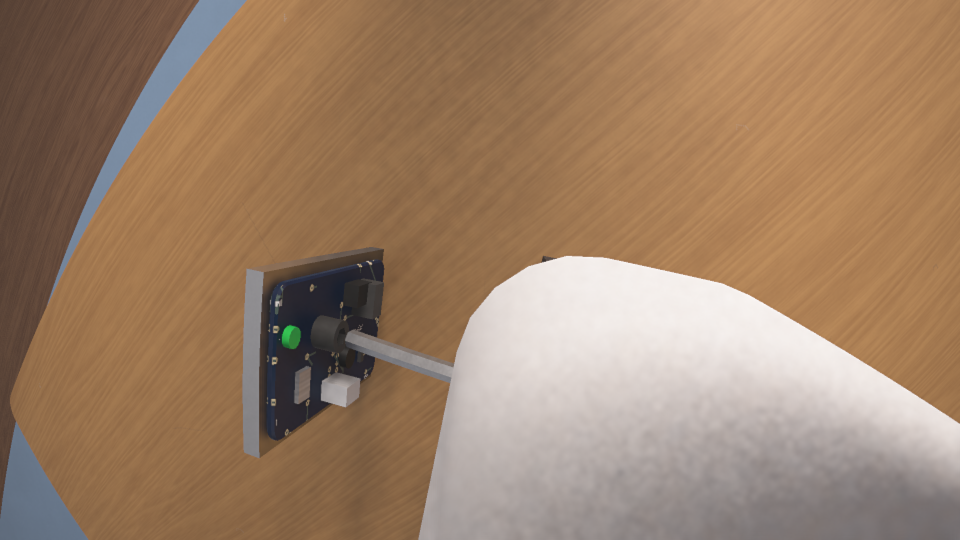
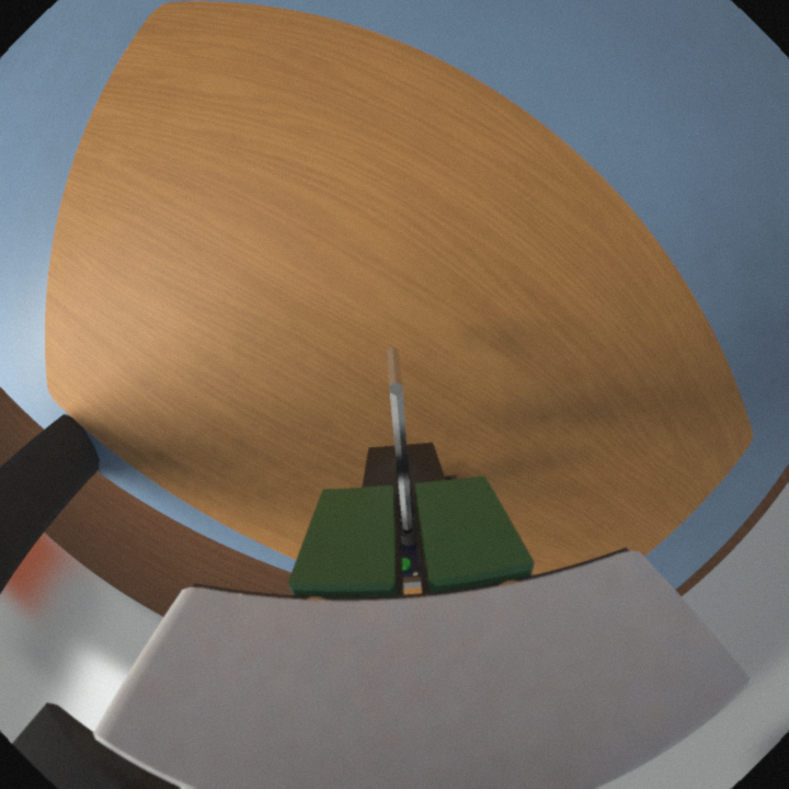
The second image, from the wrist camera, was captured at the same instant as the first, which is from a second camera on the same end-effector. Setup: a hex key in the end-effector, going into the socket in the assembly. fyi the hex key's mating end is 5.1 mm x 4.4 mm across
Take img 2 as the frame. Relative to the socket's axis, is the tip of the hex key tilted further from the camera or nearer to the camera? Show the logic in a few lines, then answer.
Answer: If it were straight, the hex key would be seen about 40° from end-on
It's seen about 36° from end-on
Its rear end leans 40 - 36 = 4° nearer to the camera, so its tip points further from the camera
Answer: further
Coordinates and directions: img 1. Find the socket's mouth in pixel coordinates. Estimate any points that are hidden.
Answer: (341, 337)
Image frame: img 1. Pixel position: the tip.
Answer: (348, 337)
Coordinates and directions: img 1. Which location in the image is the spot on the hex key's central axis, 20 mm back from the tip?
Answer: (413, 360)
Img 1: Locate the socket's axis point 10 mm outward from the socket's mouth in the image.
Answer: (374, 344)
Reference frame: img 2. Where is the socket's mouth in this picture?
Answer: (408, 529)
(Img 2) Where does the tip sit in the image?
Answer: (407, 526)
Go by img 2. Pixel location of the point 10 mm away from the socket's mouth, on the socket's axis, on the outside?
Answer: (405, 517)
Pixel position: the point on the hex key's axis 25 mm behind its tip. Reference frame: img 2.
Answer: (404, 493)
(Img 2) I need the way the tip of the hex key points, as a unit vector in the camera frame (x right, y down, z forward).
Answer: [0.08, 0.86, 0.51]
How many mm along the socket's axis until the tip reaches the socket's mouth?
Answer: 2.0 mm
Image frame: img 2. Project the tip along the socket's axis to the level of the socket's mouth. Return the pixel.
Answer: (408, 528)
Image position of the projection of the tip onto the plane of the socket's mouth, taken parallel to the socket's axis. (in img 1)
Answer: (342, 336)
